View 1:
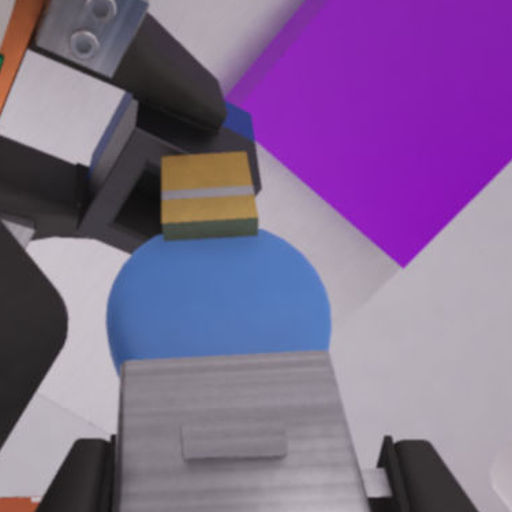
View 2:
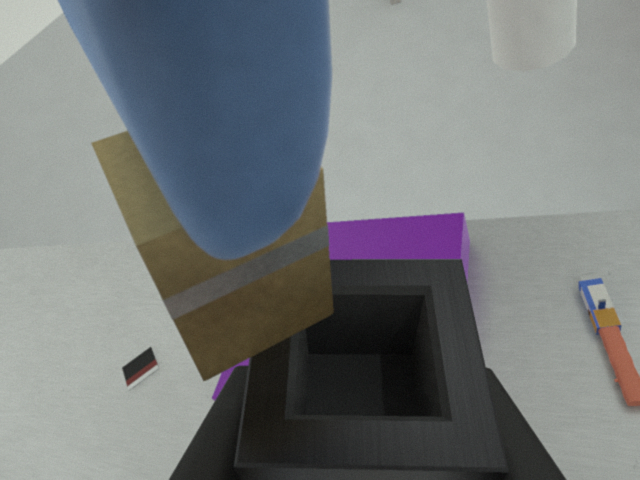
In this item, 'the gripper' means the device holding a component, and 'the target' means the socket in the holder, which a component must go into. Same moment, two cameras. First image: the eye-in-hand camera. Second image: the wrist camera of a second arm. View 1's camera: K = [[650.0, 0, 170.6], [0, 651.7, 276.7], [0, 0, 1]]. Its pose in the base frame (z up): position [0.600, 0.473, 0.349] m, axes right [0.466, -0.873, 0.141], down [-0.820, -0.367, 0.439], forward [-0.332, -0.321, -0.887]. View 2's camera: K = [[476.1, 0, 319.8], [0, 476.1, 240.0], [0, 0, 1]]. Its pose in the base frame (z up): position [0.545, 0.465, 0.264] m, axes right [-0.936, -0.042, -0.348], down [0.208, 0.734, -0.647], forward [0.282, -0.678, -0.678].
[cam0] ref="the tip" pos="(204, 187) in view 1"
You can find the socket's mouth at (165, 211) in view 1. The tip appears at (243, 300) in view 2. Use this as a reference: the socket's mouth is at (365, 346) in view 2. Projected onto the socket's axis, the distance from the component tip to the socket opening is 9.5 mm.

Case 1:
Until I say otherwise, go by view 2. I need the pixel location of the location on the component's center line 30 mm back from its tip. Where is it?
(179, 84)

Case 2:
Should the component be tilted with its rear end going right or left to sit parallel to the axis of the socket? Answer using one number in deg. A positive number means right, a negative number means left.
1

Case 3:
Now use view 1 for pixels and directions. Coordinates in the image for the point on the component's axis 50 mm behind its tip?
(222, 372)

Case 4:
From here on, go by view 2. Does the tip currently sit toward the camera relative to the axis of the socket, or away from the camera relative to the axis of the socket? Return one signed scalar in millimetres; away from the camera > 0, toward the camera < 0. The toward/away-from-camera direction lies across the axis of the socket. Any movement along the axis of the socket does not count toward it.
3.3

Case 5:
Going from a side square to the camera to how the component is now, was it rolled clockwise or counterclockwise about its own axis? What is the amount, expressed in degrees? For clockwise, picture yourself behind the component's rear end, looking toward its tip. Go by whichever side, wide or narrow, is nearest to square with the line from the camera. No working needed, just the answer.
counterclockwise, 11°

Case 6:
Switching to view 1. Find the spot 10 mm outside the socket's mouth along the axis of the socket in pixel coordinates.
(164, 238)

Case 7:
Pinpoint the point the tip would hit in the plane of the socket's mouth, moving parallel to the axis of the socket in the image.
(204, 163)

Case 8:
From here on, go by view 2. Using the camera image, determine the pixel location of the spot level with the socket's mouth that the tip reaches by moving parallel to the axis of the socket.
(253, 338)

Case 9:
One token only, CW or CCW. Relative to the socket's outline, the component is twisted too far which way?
CCW

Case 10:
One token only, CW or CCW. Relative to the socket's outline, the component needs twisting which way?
CW

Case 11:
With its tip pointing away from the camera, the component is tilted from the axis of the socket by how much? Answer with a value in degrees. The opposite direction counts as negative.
-2

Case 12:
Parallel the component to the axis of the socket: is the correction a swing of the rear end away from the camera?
no
